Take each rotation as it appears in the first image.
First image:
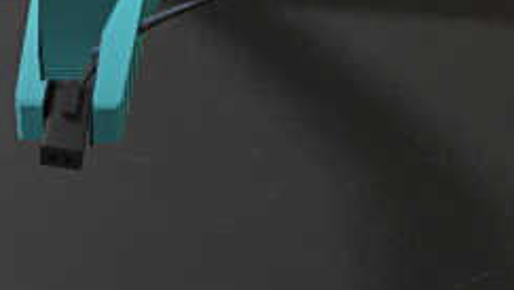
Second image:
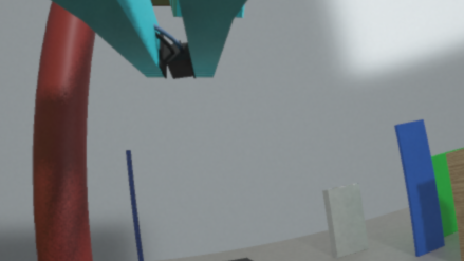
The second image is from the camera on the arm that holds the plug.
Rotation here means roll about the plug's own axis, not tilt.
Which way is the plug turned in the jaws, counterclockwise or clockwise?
Clockwise
